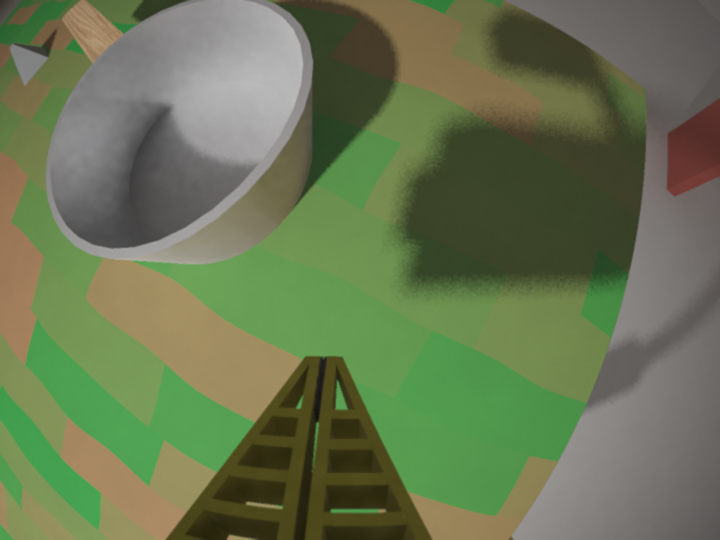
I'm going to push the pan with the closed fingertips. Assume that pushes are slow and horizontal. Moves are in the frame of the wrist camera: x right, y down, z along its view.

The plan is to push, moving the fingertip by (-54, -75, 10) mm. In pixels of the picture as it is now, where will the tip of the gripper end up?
(181, 134)

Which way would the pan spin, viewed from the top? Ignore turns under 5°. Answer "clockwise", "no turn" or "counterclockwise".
no turn

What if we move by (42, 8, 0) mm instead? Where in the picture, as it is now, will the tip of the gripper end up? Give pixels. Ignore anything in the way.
(469, 386)

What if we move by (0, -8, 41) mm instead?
(335, 315)

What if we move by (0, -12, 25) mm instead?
(331, 310)

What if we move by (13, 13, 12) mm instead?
(367, 390)

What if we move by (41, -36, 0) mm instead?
(468, 236)

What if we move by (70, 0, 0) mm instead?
(550, 353)

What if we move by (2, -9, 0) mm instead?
(332, 333)
